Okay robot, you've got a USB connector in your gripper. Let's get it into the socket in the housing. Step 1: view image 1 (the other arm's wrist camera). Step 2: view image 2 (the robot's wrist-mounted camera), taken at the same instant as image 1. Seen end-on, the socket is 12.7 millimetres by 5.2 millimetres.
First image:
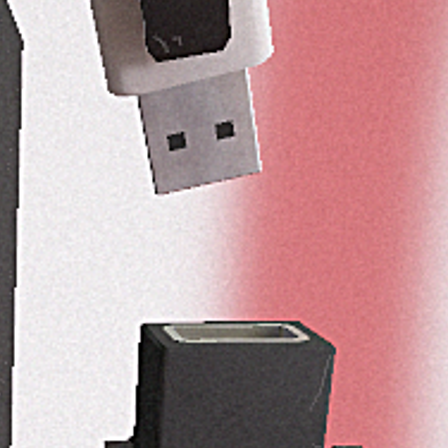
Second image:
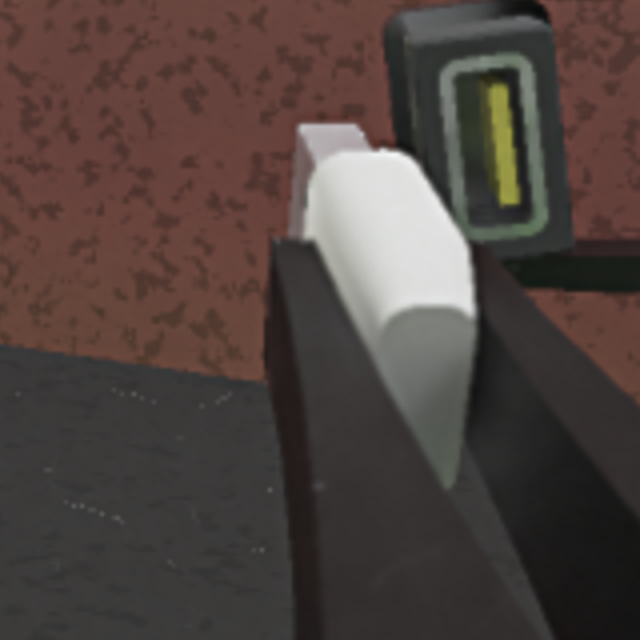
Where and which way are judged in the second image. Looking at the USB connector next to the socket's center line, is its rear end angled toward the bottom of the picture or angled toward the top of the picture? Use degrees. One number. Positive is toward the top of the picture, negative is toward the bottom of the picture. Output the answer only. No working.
-15
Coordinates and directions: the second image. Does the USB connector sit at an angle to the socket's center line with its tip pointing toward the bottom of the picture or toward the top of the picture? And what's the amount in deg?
15° up
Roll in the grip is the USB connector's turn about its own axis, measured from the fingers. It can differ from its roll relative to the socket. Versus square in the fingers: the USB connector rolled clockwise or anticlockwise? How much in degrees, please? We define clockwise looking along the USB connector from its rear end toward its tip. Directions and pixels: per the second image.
0°
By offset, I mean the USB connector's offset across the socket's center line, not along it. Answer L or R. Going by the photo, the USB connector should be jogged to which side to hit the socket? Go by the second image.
R
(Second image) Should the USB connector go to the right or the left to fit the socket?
It should go to the right.
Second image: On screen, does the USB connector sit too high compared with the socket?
No
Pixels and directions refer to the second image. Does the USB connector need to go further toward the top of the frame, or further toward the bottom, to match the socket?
Further toward the top
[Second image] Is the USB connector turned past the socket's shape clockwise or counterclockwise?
clockwise
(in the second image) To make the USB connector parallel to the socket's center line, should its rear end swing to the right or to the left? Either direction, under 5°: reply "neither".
Left
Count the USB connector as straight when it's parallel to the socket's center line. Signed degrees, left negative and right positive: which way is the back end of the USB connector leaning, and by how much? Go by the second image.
+11°
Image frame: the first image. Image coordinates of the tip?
(206, 178)
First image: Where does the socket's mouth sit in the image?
(235, 333)
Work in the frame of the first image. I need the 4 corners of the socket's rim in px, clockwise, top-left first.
(171, 327), (284, 326), (301, 338), (183, 340)
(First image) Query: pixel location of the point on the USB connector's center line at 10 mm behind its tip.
(192, 91)
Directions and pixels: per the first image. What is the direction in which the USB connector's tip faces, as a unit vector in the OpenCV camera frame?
[0.24, 0.84, 0.49]
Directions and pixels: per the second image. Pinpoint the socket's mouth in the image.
(493, 148)
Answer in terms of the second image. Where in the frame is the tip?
(320, 199)
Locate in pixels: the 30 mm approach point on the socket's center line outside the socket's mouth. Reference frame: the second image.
(538, 205)
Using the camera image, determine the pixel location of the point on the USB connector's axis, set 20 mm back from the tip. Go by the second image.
(381, 325)
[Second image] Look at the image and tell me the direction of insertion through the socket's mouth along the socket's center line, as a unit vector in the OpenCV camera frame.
[0.16, -0.17, 0.97]
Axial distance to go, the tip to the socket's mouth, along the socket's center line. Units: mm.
14.5 mm
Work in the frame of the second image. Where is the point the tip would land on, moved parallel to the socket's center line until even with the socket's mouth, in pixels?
(320, 173)
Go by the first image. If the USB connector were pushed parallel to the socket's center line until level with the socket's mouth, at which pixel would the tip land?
(197, 303)
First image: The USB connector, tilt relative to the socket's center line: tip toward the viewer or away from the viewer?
Away
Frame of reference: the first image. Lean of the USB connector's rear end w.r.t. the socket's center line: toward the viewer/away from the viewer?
Toward
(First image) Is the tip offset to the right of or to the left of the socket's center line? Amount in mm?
4.5 mm left
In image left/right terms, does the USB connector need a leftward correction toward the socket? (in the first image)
No
